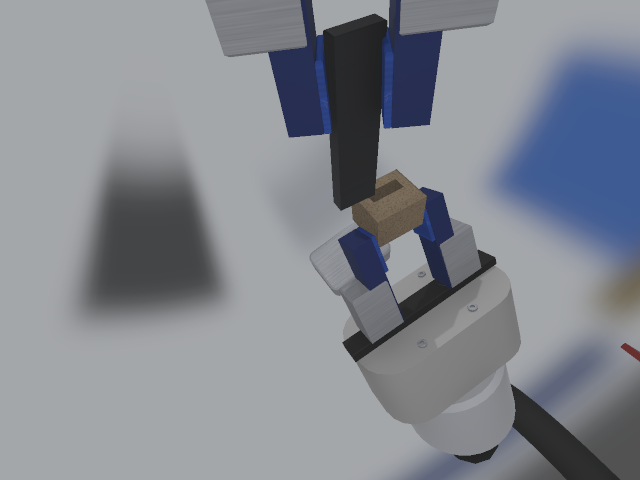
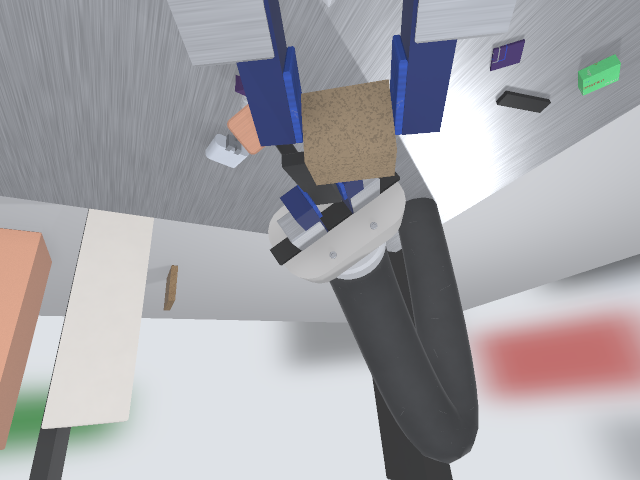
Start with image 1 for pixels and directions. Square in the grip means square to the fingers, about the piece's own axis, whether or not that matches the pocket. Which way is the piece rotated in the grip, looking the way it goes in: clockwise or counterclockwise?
counterclockwise

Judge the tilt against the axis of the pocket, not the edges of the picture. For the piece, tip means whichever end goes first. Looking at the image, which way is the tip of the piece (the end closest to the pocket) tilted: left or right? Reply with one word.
left

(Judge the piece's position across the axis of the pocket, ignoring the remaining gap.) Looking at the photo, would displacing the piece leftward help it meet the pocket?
No

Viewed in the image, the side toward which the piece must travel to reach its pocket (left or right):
Right

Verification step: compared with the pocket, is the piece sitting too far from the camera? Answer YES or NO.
NO

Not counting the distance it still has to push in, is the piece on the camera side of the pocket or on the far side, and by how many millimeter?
On the camera side, 20.6 mm.
